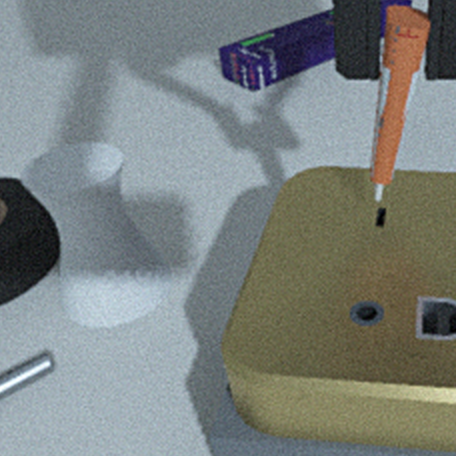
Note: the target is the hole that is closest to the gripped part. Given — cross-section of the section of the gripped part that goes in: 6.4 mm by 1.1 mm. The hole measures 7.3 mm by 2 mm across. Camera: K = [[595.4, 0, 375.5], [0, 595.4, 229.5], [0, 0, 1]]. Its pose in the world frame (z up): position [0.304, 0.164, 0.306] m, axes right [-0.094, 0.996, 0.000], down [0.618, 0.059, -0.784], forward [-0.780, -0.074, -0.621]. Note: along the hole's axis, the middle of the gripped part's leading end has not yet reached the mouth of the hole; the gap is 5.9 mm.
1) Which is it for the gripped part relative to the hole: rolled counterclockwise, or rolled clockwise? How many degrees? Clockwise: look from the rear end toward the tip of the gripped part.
Unclear from this view: probably between 4° clockwise and 24° counterclockwise. A closer look or another angle would help.
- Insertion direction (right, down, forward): [0.00, 0.78, 0.62]
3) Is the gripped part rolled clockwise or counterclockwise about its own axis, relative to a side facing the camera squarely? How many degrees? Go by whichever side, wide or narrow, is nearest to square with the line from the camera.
Hard to tell from this view: somewhere between 2° counterclockwise and 30° counterclockwise. I'd look again from closer, or from another side.
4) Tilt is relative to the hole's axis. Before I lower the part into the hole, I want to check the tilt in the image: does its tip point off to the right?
No
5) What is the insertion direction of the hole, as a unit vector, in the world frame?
[0.00, 0.00, -1.00]
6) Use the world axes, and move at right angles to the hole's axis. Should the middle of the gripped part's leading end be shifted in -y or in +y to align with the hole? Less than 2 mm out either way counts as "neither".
neither
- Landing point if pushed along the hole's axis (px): [377, 214]
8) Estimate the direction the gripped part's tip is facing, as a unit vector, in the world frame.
[0.05, -0.14, -0.99]
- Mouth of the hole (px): [380, 217]
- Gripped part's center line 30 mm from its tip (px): [400, 63]
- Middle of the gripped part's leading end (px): [377, 193]
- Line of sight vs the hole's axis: 53°
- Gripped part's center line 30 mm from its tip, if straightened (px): [377, 64]
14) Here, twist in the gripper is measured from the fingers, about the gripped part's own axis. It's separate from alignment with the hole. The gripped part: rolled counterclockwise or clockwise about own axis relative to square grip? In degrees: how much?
Unclear from this view: probably between 19° clockwise and 9° counterclockwise. I'd look again from closer, or from another side.
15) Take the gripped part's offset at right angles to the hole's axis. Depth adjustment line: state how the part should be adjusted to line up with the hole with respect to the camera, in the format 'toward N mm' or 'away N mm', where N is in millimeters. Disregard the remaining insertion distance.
toward 1.1 mm
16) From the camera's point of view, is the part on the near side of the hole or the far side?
The far side.
